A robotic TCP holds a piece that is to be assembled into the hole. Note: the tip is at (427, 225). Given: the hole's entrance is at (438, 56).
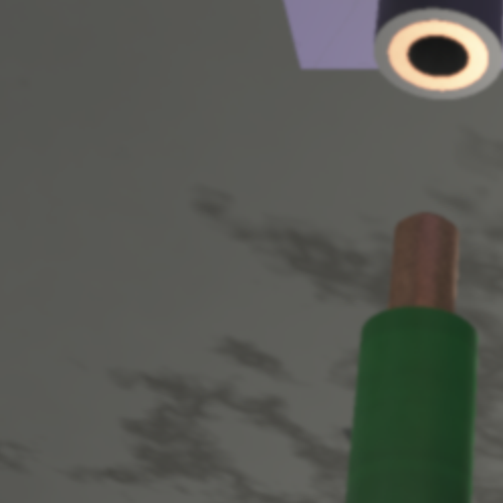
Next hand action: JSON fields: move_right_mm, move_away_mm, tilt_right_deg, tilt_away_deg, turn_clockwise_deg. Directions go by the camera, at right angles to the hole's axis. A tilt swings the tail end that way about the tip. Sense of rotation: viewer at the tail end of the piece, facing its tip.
{"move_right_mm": -0.1, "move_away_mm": 0.1, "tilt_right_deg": 0, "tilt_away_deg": 0, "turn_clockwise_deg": 0}
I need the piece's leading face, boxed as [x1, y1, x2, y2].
[404, 212, 449, 238]
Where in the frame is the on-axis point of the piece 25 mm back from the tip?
(409, 497)
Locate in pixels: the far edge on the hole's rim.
(436, 77)
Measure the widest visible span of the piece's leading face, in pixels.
45 px
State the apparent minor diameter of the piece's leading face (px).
26 px
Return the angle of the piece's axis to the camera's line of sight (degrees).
55 deg
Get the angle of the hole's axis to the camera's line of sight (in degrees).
47 deg
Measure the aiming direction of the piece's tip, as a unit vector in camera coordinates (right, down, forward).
[0.00, -0.86, 0.51]
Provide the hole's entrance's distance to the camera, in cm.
12.2 cm
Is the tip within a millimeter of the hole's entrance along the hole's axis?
no
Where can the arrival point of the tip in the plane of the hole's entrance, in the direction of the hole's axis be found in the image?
(439, 55)
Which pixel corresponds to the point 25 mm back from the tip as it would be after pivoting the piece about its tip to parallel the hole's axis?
(408, 497)
